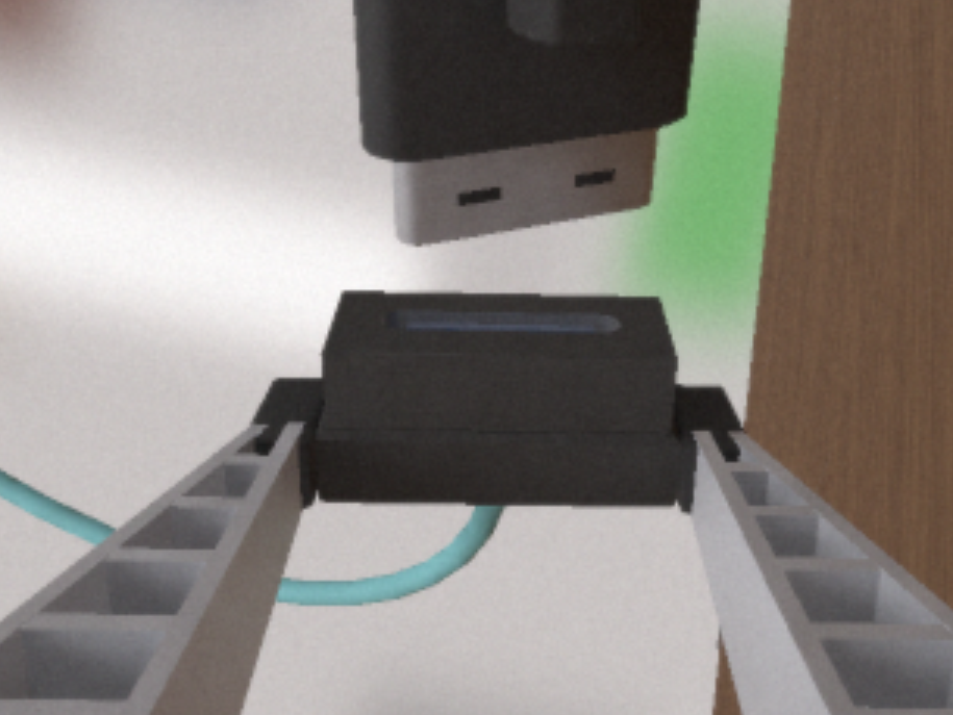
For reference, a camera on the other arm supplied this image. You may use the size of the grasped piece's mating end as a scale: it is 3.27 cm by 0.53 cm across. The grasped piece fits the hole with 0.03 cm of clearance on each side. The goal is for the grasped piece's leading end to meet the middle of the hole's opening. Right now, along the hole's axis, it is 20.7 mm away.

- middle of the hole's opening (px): (501, 321)
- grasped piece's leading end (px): (527, 217)
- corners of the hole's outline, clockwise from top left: (385, 310), (616, 314), (619, 333), (381, 328)
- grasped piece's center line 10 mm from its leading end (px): (530, 138)
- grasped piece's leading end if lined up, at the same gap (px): (503, 179)
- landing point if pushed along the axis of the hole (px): (523, 370)
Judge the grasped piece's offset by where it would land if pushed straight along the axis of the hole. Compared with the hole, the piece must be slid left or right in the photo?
Left
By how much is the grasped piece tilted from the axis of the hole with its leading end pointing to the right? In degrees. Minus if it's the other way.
0
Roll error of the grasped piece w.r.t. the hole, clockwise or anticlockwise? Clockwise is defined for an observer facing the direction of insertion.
anticlockwise
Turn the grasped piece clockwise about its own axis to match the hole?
yes
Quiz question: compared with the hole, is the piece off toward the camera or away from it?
Toward it
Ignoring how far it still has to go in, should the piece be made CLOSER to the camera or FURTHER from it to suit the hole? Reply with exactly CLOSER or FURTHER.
FURTHER
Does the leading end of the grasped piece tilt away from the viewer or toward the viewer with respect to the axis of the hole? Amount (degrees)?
6° away
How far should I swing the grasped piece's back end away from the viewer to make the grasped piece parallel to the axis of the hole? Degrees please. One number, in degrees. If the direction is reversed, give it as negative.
6
